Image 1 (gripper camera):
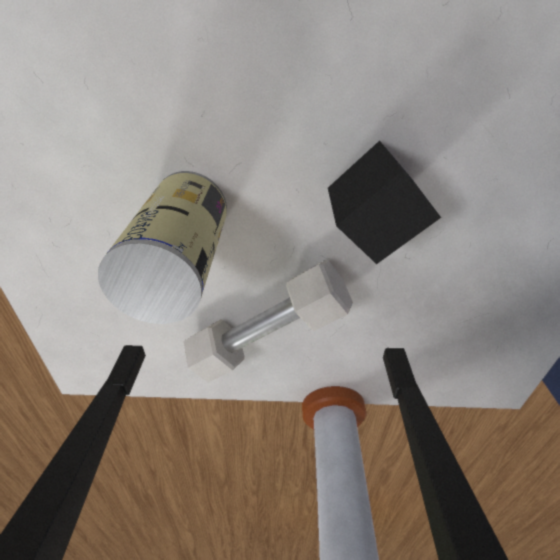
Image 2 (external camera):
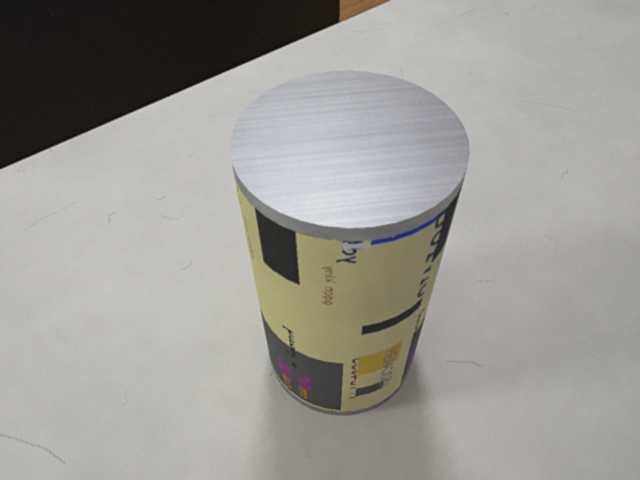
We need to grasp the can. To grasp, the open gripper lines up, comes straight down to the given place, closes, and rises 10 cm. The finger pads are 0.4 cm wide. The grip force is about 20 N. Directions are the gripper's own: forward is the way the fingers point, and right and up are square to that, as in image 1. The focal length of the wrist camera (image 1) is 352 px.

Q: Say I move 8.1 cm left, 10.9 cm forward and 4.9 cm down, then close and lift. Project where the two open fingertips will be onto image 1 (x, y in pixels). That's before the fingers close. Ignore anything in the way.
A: (101, 284) and (234, 285)

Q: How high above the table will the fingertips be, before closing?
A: 8.9 cm

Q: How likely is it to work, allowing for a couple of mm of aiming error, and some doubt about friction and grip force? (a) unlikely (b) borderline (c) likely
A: b
